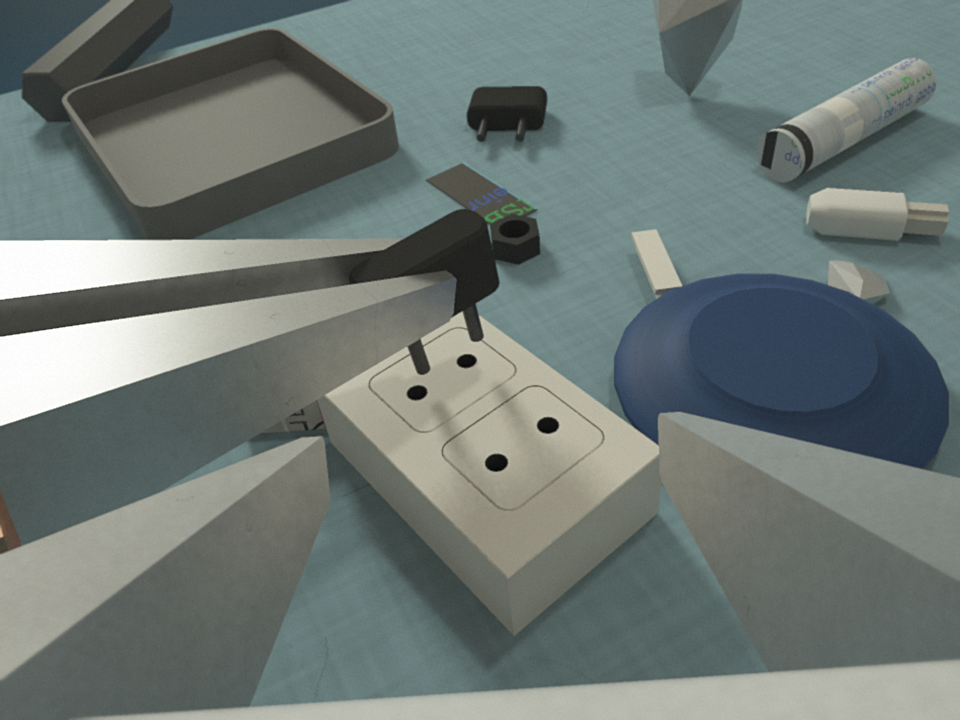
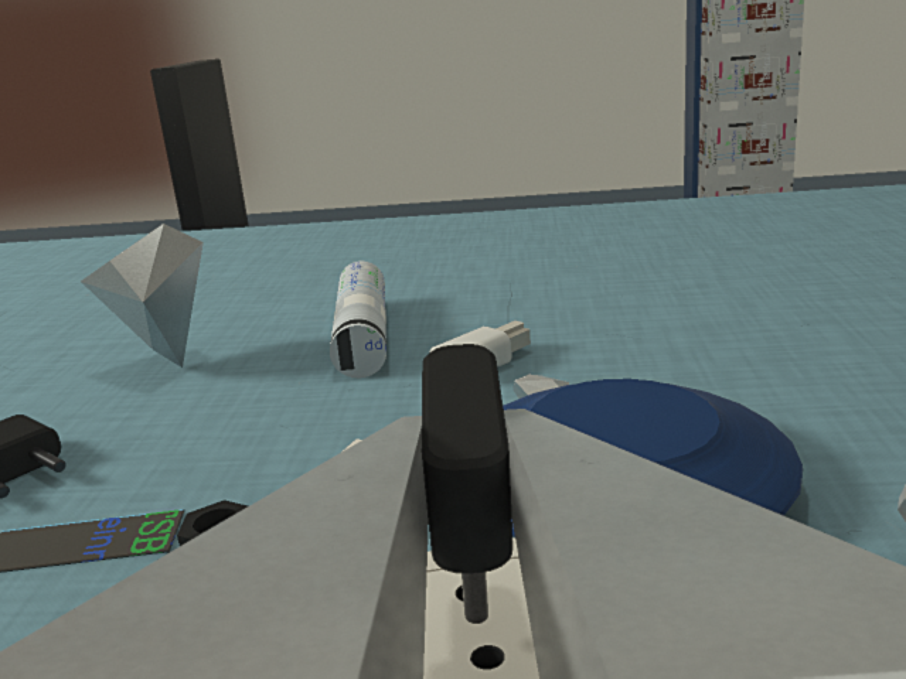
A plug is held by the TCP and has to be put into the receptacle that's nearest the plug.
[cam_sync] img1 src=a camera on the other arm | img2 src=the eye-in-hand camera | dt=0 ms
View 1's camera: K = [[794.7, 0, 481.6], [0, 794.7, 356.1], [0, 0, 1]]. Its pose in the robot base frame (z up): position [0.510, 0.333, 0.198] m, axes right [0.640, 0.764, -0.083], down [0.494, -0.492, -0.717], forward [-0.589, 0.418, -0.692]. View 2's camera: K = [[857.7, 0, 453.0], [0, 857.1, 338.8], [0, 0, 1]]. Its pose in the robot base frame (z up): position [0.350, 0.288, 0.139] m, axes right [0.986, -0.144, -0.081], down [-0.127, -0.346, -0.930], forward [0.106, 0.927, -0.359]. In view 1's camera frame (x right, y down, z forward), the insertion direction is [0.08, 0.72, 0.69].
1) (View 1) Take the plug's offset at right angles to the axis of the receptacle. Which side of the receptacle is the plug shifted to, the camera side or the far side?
The far side, 2 mm.
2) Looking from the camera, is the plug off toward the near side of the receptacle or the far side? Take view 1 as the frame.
Far side
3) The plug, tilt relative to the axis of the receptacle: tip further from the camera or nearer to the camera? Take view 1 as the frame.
further
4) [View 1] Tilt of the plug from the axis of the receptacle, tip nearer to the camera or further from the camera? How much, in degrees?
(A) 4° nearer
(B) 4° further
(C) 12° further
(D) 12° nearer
B
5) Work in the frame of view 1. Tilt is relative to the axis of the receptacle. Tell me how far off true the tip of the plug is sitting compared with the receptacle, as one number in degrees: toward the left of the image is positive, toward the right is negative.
-6°
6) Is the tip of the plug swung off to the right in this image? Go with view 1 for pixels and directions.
Yes.
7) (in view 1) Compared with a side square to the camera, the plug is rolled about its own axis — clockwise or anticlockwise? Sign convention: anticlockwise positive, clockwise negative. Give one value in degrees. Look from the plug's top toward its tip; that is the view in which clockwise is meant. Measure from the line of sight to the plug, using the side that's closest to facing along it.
19
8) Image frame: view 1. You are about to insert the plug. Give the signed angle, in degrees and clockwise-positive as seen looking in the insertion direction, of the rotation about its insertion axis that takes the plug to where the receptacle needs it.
-7°
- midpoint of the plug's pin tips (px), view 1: (450, 353)
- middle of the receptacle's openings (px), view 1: (442, 376)
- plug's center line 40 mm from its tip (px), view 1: (419, 252)
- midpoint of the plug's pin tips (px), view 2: (474, 580)
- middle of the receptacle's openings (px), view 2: (478, 623)
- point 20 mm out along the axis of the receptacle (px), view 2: (470, 534)
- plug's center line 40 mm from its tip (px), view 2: (462, 404)
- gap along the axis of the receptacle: 7 mm
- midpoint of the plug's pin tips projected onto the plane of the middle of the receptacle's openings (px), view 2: (476, 609)
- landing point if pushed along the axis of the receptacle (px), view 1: (453, 370)
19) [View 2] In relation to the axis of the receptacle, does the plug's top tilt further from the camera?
no
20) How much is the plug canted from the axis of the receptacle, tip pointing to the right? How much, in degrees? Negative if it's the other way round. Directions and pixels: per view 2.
-1
